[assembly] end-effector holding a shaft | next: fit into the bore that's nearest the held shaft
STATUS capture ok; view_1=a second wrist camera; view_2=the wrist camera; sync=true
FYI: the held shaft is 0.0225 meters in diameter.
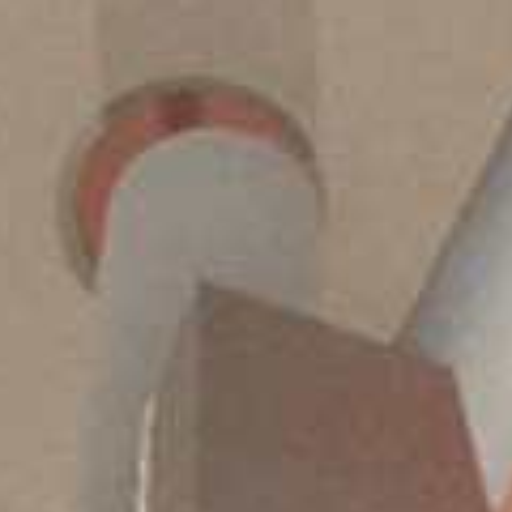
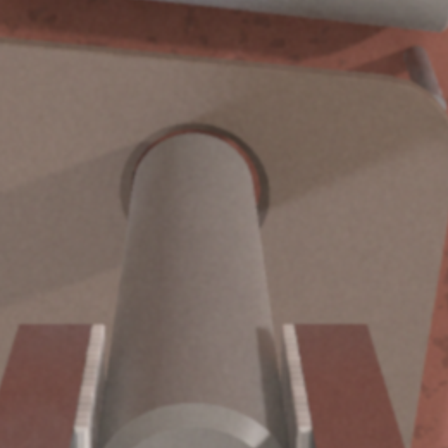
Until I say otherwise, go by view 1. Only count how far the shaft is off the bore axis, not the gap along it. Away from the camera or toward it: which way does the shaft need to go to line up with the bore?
toward

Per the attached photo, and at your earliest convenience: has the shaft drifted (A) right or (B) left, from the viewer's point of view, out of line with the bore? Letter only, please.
A

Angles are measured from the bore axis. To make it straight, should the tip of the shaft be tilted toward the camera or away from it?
The tip should be tilted 5° away from the camera.
